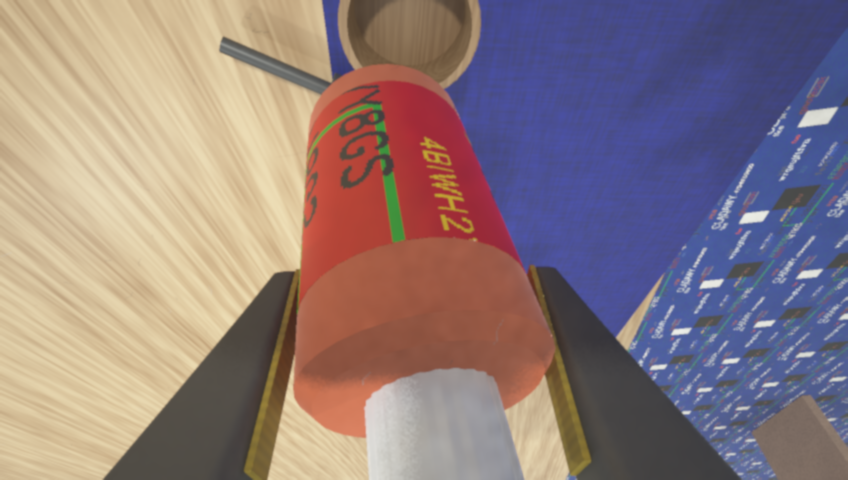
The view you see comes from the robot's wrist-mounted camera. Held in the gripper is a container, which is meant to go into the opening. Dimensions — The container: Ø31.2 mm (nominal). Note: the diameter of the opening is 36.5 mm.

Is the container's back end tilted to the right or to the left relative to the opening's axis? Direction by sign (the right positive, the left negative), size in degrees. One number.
7.9
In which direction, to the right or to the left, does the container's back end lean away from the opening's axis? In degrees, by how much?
right, 7.9°
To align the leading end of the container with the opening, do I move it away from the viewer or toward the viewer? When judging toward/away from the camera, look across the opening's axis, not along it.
toward
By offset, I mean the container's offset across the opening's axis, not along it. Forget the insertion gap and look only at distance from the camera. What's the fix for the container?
Move it toward the camera.
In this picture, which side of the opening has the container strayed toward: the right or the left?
It has strayed toward the left.
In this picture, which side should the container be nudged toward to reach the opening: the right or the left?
It should be nudged toward the right.
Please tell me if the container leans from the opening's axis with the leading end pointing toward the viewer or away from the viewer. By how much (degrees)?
toward, 1.0°
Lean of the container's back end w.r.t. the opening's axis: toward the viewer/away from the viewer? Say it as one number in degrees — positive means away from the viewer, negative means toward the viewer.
1.0
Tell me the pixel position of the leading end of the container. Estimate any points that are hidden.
(385,133)
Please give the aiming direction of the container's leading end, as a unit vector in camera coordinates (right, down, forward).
[-0.16, -0.73, 0.66]
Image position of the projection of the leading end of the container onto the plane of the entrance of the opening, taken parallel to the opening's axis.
(391,45)
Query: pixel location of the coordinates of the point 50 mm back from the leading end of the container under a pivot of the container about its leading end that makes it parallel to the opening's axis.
(368,347)
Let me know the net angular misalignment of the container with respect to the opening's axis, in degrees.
8.0°
